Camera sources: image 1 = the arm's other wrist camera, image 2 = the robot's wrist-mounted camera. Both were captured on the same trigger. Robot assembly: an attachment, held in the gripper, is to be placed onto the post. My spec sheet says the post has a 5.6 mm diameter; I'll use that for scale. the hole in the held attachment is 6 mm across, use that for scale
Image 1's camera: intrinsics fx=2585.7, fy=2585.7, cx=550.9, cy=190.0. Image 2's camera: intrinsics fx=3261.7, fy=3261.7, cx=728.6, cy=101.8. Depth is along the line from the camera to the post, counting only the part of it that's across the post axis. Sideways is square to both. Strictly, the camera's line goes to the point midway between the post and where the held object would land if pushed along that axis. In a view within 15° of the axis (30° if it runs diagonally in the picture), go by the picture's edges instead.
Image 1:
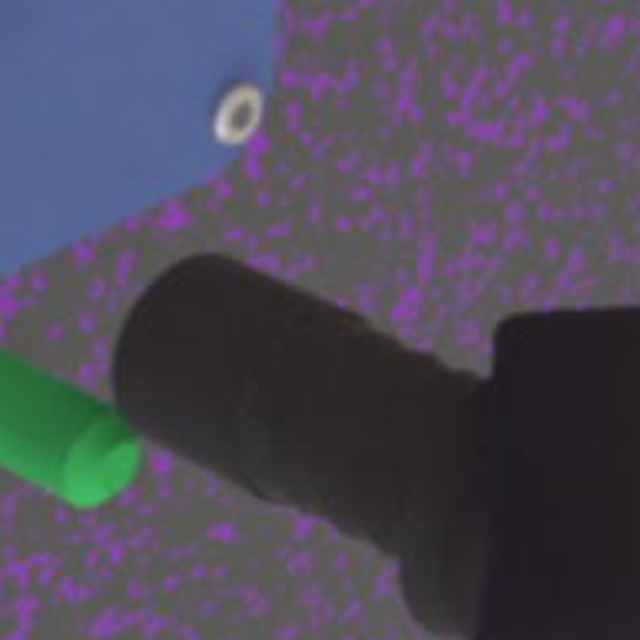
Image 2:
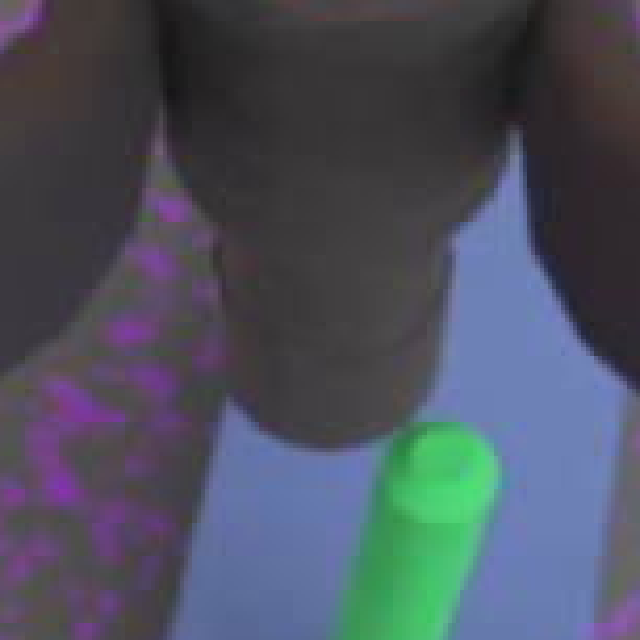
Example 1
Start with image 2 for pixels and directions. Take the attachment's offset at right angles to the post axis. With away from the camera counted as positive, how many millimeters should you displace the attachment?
-3.7 mm
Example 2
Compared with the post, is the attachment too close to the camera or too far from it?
Too far
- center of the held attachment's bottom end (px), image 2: (329, 350)
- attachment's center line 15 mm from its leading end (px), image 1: (387, 443)
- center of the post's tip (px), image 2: (442, 458)
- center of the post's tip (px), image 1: (118, 468)
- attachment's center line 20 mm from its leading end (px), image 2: (339, 144)
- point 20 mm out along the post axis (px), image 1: (411, 625)
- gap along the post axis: 0.7 mm
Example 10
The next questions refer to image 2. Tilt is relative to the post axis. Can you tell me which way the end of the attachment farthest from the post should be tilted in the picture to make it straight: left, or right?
Right
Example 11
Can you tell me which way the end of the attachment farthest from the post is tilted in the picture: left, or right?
Left
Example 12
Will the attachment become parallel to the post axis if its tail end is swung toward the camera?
no
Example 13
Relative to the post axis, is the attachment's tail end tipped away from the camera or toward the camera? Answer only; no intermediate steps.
toward
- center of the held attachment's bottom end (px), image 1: (184, 345)
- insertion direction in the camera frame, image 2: [-0.22, 0.56, 0.80]
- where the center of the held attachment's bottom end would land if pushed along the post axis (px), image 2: (328, 357)
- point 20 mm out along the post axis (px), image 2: (513, 234)
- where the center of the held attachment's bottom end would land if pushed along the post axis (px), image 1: (174, 340)
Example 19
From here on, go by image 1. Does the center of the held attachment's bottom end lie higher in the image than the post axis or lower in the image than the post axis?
higher
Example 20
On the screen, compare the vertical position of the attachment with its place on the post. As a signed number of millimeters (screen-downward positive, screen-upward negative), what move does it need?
+7.4 mm
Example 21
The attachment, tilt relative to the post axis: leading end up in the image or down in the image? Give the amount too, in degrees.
0 degrees
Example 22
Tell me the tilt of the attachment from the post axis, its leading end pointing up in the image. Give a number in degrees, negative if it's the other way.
0
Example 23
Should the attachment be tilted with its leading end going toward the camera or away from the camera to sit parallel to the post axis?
toward
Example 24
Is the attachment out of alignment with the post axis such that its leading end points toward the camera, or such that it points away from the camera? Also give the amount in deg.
away, 7 degrees
